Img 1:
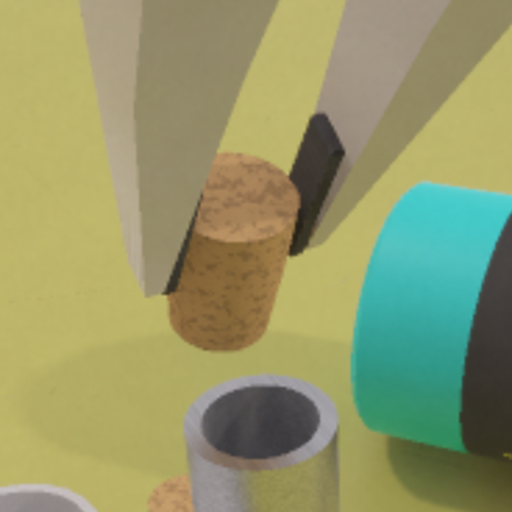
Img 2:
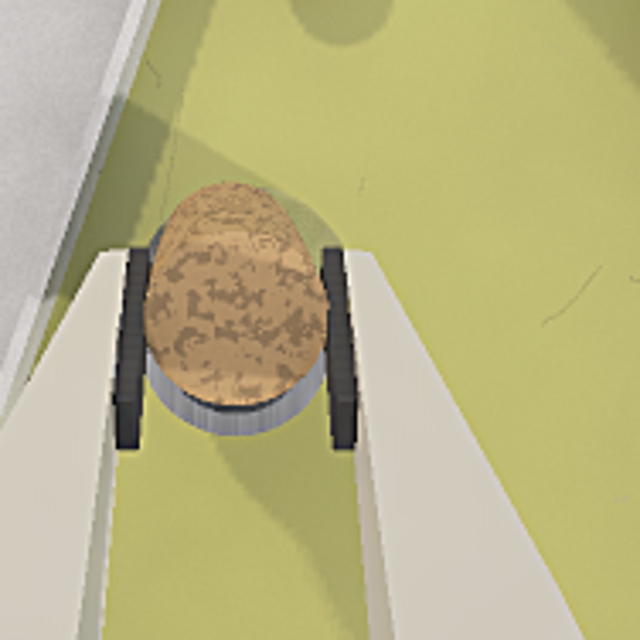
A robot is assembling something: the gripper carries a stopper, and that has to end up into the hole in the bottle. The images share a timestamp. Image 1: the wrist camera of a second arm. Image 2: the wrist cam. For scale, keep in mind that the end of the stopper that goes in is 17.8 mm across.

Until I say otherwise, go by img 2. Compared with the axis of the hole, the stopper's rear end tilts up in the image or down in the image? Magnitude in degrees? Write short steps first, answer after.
Leading end at (229, 247)
20 mm back along its center line: (235, 305)
If it were straight, that would be at (223, 256)
The difference has a component of 50.1 px down in the image
At about 9.62 px/mm, that's 50.1 / 9.62 = 5.2 mm
Its rear end leans asin(5.2 / 20) = 15° that way, so its leading end points up in the image
Answer: Down, 15 degrees

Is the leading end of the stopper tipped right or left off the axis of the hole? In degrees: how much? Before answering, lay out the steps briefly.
Leading end at (229, 247)
20 mm back along its center line: (235, 305)
If it were straight, that would be at (223, 256)
The difference has a component of 11.1 px right
At about 9.63 px/mm, that's 11.1 / 9.63 = 1.2 mm
Its rear end leans asin(1.2 / 20) = 3° that way, so its leading end points left
Answer: Left, 3 degrees

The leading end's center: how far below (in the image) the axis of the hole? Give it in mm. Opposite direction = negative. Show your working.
Leading end at (229, 247), hole at (235, 339)
Gap along the axis ≈ 12.9 mm
Pushed straight in, it lands at (232, 242)
Its miss has a component of 97.4 px up in the image
Scale that way ≈ 8.01 px/mm
Offset = 97.4 / 8.01 = 12.2 mm
Answer: -12.2
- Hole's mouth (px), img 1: (260, 420)
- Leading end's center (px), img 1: (218, 315)
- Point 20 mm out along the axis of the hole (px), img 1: (252, 313)
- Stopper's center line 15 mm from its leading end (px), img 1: (227, 243)
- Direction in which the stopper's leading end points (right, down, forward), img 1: [-0.07, 0.58, 0.81]
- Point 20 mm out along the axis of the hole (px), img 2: (230, 358)
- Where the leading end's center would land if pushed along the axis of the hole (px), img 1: (224, 381)

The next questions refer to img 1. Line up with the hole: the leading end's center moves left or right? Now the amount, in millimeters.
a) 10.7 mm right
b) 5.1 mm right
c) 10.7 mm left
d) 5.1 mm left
b
